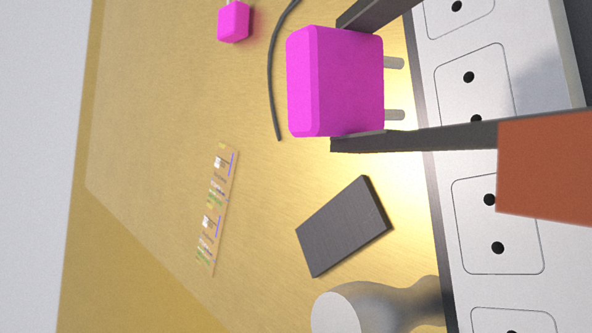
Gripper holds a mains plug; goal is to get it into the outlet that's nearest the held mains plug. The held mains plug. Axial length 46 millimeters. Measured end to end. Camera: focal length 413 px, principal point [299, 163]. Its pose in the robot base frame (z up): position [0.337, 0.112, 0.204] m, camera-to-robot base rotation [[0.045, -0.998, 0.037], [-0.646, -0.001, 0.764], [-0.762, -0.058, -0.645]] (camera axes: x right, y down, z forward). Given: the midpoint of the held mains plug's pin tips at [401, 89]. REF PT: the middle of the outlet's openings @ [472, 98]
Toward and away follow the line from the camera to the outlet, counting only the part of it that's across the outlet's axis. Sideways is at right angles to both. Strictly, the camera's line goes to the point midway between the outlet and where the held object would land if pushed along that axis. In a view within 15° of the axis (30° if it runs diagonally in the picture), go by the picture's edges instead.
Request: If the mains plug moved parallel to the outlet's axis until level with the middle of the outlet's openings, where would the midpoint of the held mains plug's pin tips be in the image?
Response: [454, 104]

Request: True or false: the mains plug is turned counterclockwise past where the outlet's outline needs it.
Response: False

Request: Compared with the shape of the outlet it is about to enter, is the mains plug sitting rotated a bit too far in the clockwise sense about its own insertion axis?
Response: Yes

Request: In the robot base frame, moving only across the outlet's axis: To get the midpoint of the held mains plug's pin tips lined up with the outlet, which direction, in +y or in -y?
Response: -y

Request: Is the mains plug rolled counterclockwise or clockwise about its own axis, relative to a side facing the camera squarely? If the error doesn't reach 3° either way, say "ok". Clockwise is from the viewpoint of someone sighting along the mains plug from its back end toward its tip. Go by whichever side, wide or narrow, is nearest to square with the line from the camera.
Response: counterclockwise

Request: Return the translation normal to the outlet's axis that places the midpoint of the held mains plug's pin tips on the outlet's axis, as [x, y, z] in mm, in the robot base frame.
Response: [1.8, -7.8, 0.0]

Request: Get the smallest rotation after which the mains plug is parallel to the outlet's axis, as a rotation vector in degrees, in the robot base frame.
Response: [7, 6, 0]

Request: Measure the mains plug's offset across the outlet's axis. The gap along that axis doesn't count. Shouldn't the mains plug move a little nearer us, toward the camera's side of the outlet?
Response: Yes

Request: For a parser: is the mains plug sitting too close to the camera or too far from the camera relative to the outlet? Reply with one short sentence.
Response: It is too far from the camera.

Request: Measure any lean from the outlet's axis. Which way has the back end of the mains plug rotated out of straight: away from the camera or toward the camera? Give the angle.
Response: Away from the camera, 4°

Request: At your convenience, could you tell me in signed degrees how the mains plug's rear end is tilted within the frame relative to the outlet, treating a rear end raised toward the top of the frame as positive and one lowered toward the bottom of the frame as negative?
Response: -9°

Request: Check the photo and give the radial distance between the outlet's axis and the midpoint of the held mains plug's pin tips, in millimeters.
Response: 8.0

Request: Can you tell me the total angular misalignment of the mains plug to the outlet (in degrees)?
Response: 10
